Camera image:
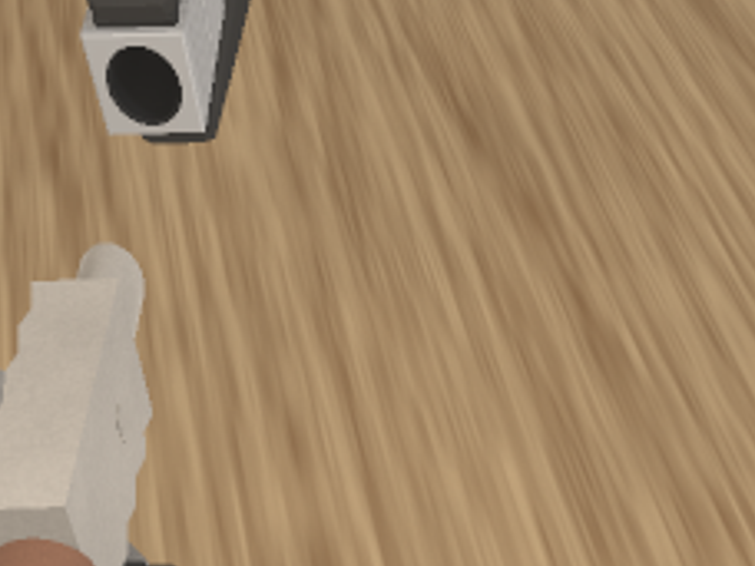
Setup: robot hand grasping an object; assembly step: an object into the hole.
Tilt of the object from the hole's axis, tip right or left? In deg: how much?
1 degree right

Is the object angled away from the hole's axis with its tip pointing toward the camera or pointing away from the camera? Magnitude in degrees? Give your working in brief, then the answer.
Tip at (113, 276)
30 mm back along its center line: (78, 423)
If it were straight, that would be at (80, 439)
The difference has a component of 13.7 px toward the camera
At about 4.09 px/mm, that's 13.7 / 4.09 = 3.3 mm
Its tail end leans asin(3.3 / 30) = 6° that way, so its tip points away from the camera
Answer: 6 degrees away

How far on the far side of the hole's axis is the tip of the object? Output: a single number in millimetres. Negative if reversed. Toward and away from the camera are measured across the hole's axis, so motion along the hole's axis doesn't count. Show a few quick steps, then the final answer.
Tip at (113, 276), hole at (144, 86)
Gap along the axis ≈ 28.6 mm
Pushed straight in, it lands at (139, 148)
Its miss has a component of 61.7 px away from the camera
Scale that way ≈ 4.43 px/mm
Offset = 61.7 / 4.43 = 13.9 mm
Answer: 13.9

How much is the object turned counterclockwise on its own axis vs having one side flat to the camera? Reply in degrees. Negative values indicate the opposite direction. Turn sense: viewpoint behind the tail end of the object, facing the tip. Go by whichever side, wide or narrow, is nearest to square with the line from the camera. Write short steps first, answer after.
Across its tip, its midline runs from (83, 278) to (142, 275)
Square to the camera, that would run from (83, 270) to (142, 283)
So it's rolled about 20° counterclockwise
Answer: 20
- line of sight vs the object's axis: 44 degrees
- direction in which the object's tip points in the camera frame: [-0.02, -0.65, 0.76]
